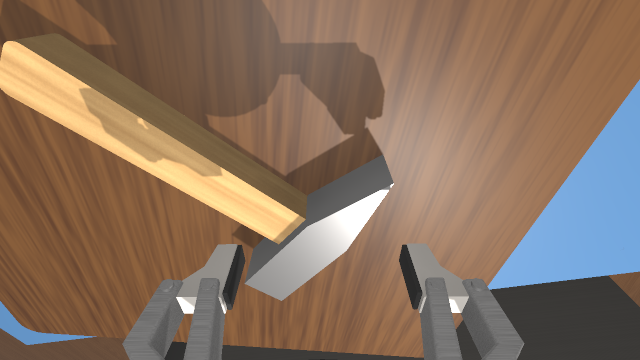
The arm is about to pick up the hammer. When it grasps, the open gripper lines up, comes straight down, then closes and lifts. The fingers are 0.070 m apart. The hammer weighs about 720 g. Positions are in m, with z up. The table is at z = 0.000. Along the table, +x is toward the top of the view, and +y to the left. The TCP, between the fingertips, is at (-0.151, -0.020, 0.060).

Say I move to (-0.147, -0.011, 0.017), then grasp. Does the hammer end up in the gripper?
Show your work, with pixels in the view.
Open fingertips: (244, 188) and (368, 187)
Their height above the table: 0.017 m
Way in: a finger hits the hammer at (373, 195).
Answer: No

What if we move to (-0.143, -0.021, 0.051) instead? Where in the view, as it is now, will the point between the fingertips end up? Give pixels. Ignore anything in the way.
(325, 224)

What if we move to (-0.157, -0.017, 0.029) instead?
(317, 215)

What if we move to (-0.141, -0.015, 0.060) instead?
(311, 237)

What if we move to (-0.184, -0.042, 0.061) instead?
(365, 298)

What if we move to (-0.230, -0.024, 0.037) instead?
(327, 306)

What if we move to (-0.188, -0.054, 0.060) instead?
(386, 301)

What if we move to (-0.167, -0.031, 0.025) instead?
(341, 225)

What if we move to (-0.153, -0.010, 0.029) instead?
(304, 211)
